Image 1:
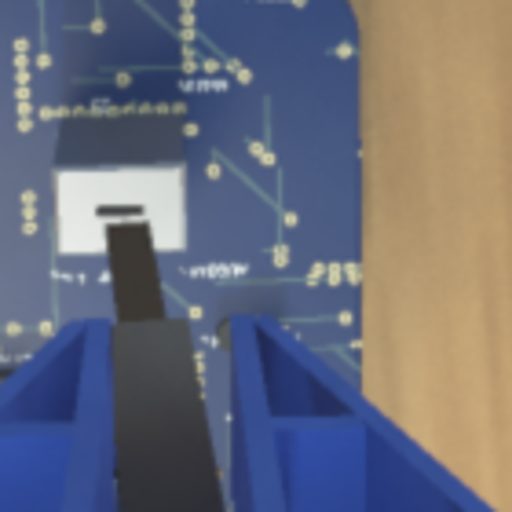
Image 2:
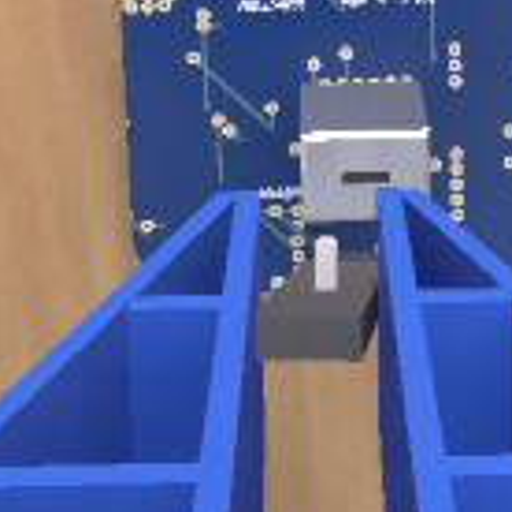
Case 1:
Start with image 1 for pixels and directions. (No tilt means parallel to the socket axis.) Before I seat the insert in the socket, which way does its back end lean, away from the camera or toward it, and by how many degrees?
Away from the camera, by 16.3 degrees.
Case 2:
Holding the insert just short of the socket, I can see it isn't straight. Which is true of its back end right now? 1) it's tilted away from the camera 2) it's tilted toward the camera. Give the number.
1
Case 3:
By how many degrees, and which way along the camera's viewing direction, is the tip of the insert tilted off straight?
16.3° toward the camera
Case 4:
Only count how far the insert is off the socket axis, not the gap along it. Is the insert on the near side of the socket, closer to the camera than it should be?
Yes
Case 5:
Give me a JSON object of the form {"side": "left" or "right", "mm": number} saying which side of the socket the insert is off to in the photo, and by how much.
{"side": "right", "mm": 0.6}
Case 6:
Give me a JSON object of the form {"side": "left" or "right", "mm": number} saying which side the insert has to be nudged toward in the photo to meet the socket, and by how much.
{"side": "left", "mm": 0.6}
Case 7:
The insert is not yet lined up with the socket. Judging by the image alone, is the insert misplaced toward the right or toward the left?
Toward the right
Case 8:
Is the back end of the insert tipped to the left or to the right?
right
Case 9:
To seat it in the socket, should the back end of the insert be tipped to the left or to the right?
left
